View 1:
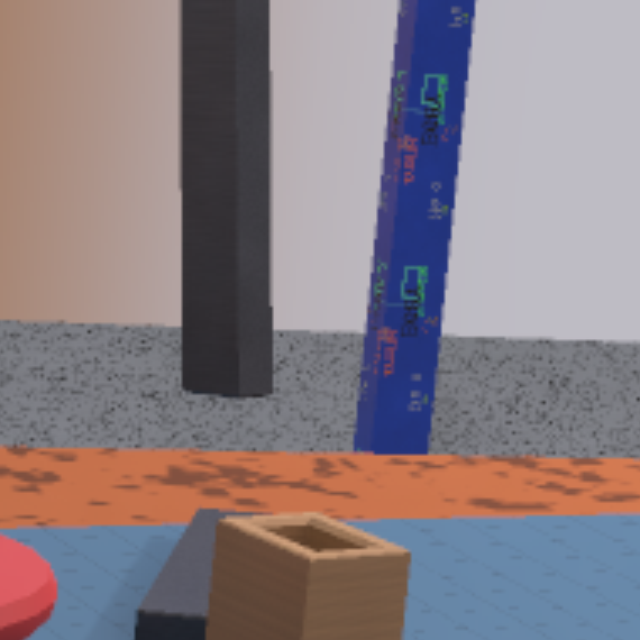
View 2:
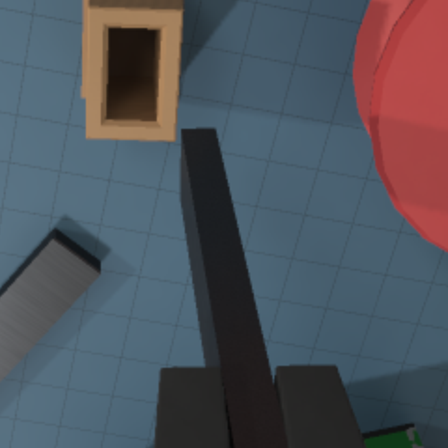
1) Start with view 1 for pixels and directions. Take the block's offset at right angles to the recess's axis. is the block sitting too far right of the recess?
no
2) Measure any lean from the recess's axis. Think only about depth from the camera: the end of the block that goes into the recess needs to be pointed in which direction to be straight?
Away from the camera
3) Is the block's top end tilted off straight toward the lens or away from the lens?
Away from the lens, 5.1 degrees.
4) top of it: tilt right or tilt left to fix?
right
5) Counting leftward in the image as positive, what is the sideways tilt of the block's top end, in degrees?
6.0°
